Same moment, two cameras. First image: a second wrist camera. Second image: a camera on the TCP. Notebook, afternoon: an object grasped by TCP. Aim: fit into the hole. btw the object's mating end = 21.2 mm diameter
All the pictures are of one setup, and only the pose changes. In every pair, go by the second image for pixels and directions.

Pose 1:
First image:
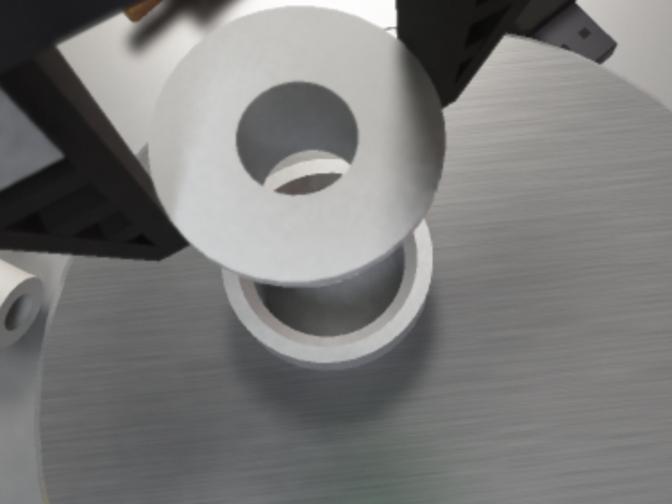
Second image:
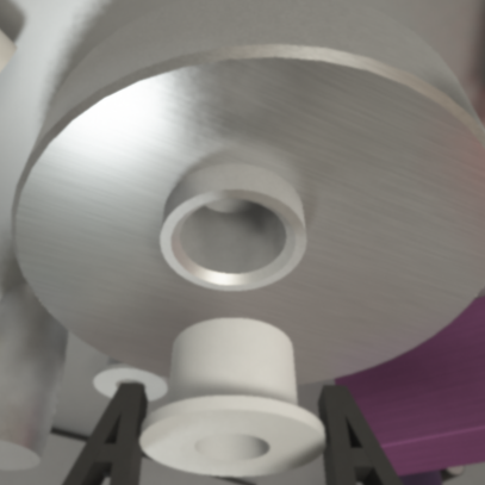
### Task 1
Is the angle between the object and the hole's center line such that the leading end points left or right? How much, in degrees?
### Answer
0 deg

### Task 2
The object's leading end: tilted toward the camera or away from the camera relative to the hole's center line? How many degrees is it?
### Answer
0 deg

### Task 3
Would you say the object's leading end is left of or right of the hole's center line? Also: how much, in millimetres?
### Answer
0 mm

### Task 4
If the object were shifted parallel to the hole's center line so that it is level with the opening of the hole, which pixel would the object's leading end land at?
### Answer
(232, 246)

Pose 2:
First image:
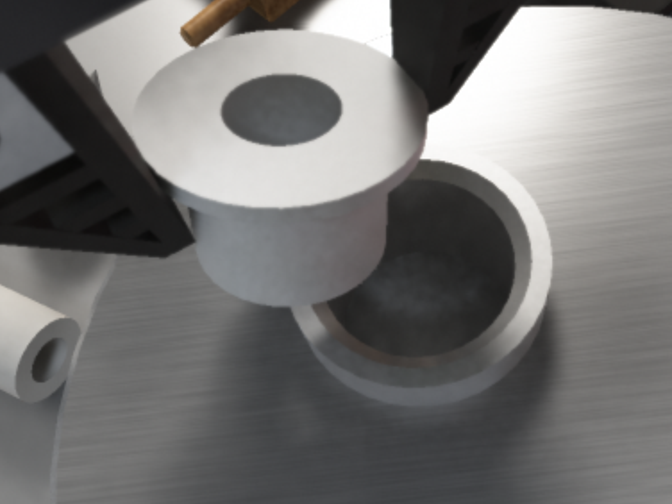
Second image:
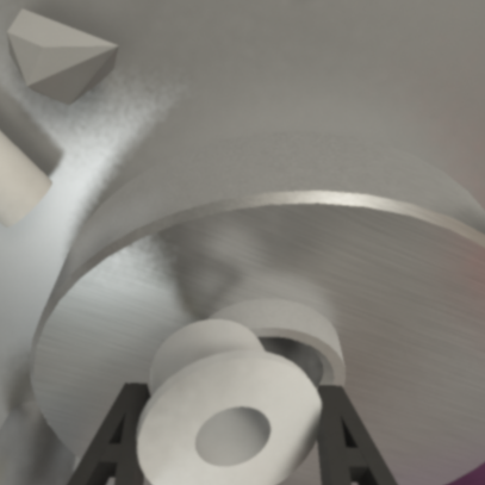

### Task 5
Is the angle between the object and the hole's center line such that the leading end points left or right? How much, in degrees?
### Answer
Left, 16 deg

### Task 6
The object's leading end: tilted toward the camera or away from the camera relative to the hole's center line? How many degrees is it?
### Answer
Away, 14 deg

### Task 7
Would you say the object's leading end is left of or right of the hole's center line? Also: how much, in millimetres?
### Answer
Left, 11 mm

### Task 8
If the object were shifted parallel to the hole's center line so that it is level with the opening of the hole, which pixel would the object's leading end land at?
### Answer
(209, 353)

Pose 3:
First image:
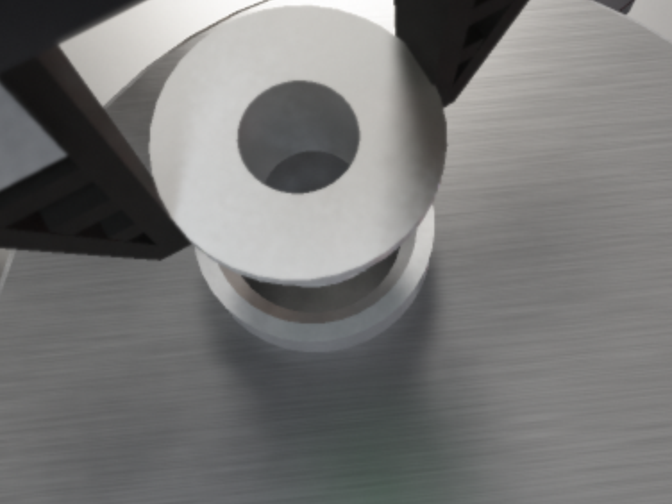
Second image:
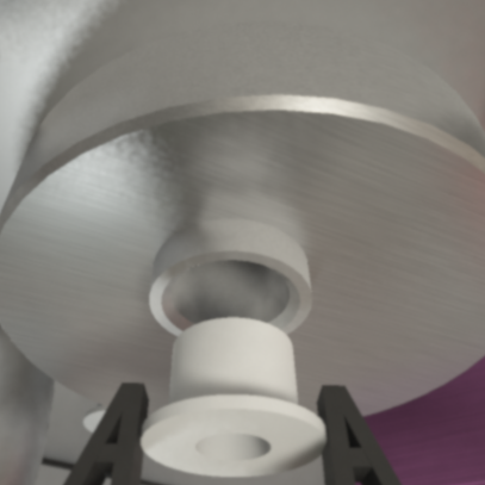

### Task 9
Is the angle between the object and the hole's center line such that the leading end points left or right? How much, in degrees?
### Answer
0 deg

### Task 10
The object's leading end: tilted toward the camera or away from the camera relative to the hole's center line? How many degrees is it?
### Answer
0 deg

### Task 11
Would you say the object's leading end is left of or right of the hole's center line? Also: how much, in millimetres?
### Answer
0 mm

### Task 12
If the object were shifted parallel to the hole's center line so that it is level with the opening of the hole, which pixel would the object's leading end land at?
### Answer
(232, 307)

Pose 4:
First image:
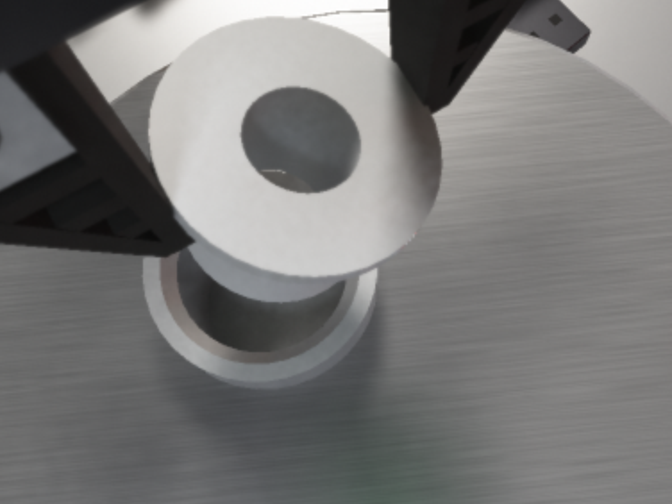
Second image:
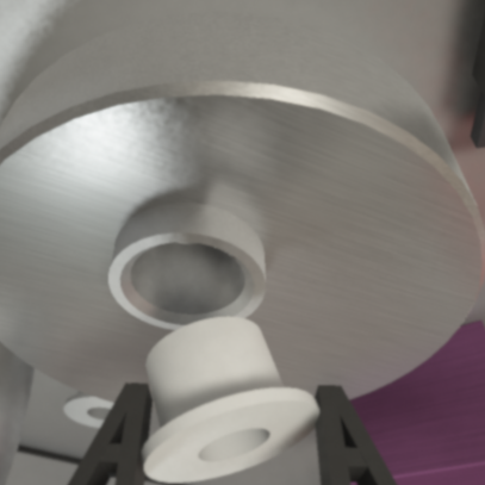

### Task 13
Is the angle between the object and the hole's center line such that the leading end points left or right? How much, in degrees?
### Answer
Left, 18 deg

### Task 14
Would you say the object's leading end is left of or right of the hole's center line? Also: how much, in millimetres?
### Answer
Right, 4 mm

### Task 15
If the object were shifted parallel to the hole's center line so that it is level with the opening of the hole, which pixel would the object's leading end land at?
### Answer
(208, 289)
